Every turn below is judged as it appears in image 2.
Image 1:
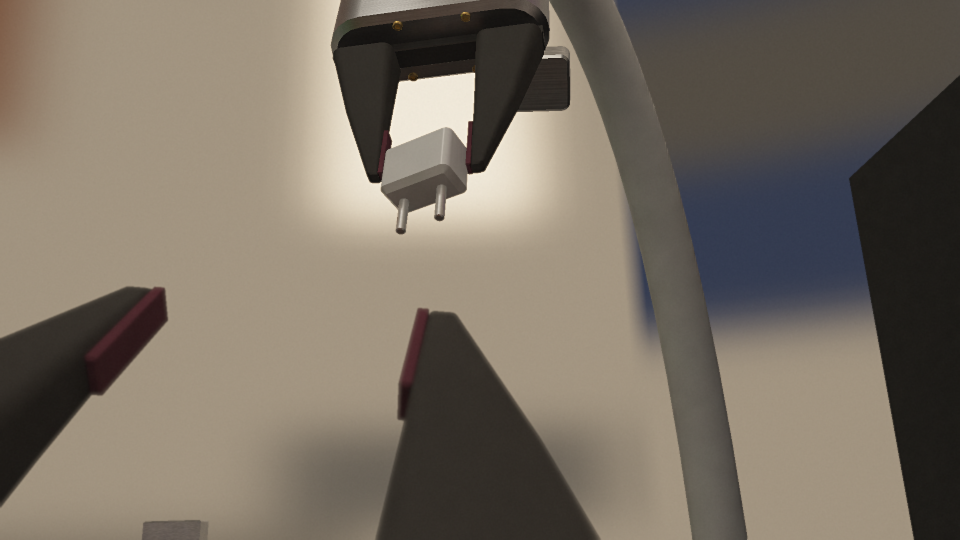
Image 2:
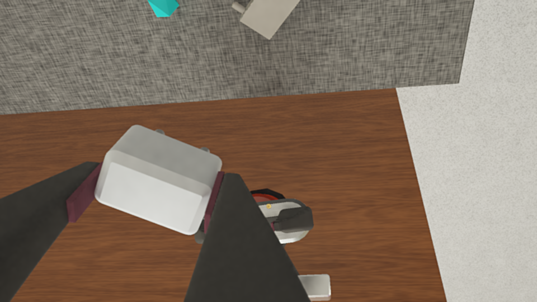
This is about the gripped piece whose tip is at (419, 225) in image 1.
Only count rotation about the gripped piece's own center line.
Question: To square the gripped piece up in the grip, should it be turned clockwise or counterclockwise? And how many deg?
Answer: counterclockwise, 19°

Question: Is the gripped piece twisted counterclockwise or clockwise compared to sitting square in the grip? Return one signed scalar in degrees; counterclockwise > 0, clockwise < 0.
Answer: -19
